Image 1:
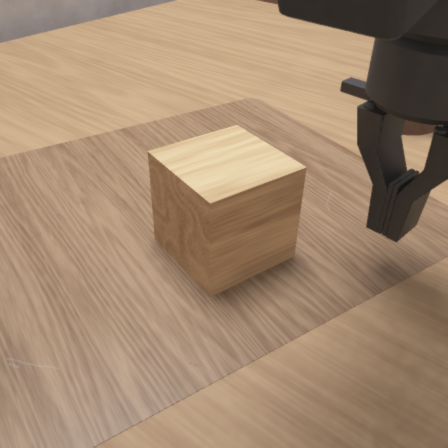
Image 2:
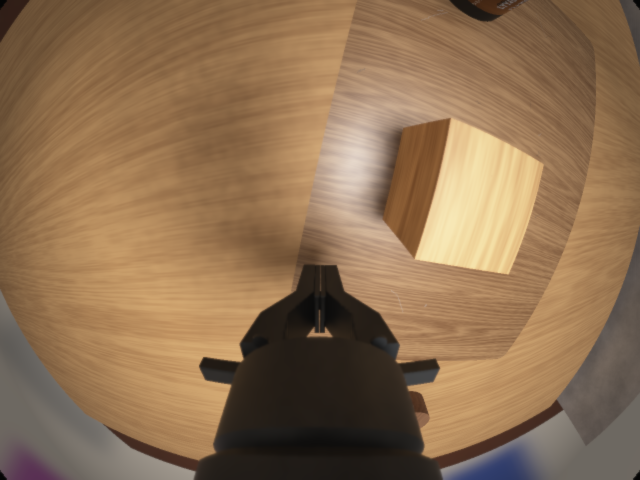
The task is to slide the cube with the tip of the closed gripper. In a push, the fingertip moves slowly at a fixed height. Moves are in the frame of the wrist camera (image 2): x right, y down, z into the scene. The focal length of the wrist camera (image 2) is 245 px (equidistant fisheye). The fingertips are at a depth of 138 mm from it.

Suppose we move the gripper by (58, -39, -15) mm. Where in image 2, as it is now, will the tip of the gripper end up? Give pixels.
(427, 212)

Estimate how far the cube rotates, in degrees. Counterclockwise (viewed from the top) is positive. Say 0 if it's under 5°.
0

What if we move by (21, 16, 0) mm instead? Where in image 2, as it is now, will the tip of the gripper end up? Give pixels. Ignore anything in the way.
(357, 308)

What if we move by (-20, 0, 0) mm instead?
(285, 281)
